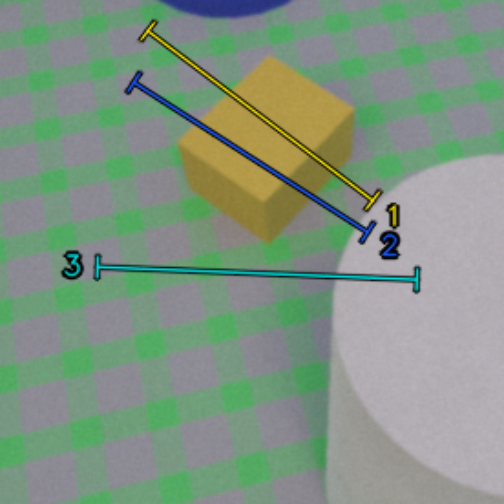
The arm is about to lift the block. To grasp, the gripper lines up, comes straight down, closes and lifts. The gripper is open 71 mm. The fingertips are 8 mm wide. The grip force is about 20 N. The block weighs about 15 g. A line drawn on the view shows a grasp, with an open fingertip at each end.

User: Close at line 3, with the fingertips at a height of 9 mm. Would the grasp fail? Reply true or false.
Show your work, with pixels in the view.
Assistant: Open fingertips: (97, 267) and (416, 279)
Way in: clear.
Between the pads: nothing. They close 8 mm to the side of it.
Answer: true
